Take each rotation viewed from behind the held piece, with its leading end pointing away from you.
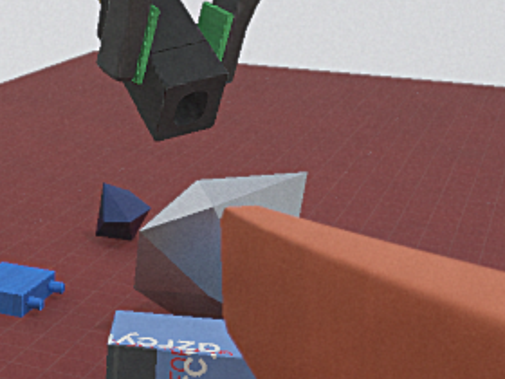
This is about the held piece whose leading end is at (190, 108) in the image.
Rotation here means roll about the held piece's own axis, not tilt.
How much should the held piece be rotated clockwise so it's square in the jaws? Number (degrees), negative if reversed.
-19
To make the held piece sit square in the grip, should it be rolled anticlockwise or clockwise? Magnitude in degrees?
19° anticlockwise
